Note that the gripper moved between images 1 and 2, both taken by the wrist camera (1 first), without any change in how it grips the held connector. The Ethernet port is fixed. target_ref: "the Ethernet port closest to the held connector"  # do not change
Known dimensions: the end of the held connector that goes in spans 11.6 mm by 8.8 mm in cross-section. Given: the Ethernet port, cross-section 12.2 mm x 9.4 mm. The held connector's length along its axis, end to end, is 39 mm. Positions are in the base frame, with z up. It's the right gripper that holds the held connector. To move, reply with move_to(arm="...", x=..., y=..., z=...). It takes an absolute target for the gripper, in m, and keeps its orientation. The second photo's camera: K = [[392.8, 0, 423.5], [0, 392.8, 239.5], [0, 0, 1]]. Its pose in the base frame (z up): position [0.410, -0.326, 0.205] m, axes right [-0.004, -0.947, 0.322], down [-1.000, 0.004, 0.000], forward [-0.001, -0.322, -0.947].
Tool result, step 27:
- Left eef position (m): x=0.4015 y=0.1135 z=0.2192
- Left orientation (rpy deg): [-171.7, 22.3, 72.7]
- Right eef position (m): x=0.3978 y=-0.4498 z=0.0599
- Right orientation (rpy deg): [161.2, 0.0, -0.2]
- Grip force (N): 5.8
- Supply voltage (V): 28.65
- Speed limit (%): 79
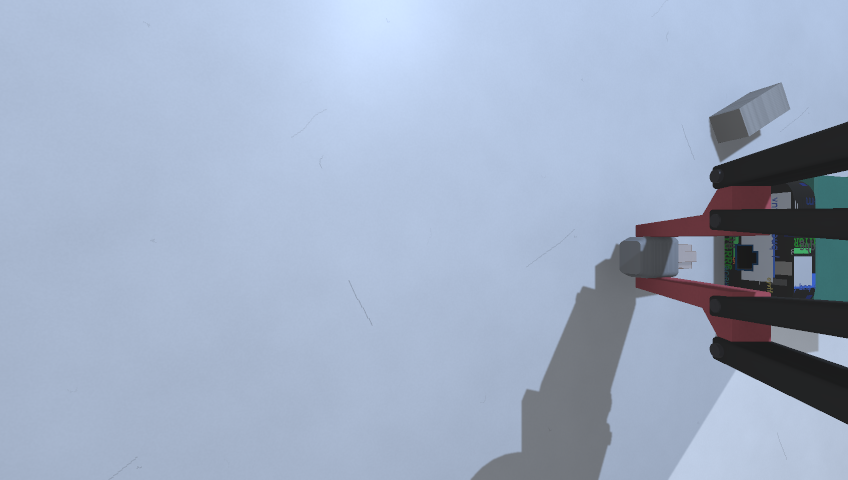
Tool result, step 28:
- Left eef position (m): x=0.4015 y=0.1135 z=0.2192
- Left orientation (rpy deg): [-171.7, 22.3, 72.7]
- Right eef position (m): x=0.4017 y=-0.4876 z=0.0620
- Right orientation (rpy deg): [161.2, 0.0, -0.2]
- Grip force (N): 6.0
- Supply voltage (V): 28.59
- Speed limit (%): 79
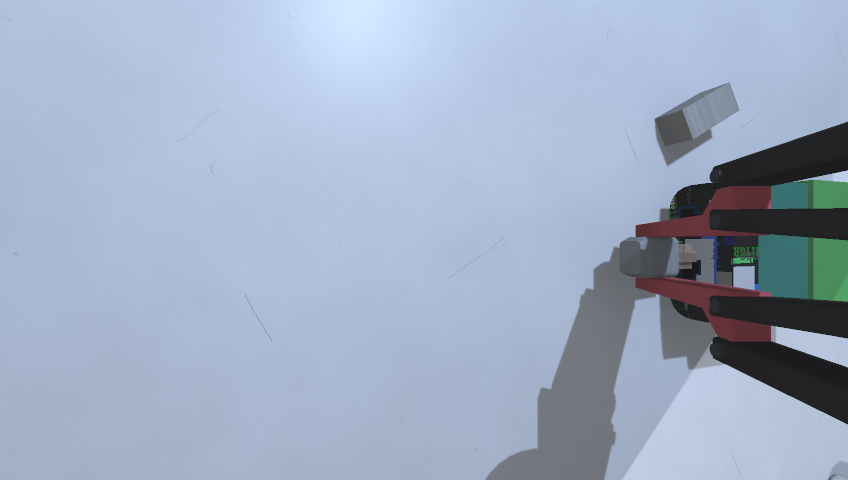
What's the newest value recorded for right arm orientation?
[161.2, 0.0, -0.2]
